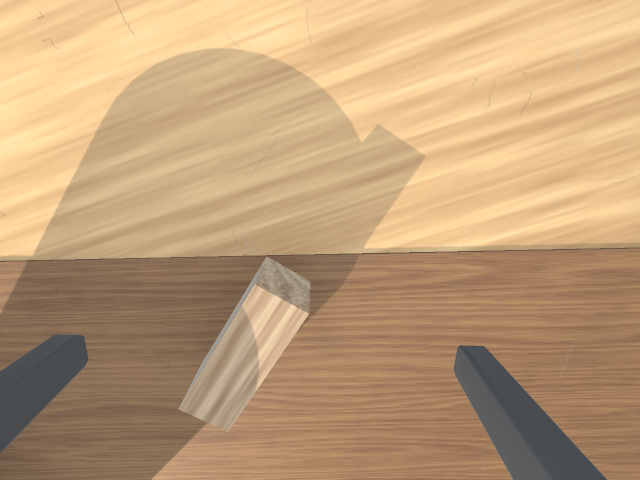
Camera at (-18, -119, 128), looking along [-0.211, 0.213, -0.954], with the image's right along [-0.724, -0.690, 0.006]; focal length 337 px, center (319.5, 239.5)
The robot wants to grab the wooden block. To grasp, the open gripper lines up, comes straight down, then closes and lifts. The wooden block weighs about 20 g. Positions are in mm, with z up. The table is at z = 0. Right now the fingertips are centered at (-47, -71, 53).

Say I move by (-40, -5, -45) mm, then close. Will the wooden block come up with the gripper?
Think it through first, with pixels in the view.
Open fingertips: (251, 330) and (485, 336)
Their height above the table: 8 mm
Way in: a finger hits the wooden block at (239, 348).
Answer: No.

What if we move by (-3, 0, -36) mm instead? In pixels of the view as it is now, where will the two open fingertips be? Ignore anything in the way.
(159, 293) and (422, 300)

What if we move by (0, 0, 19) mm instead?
(24, 405) and (491, 416)

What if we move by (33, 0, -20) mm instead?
(34, 242) and (359, 252)

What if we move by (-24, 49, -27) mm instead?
(117, 423) and (369, 429)
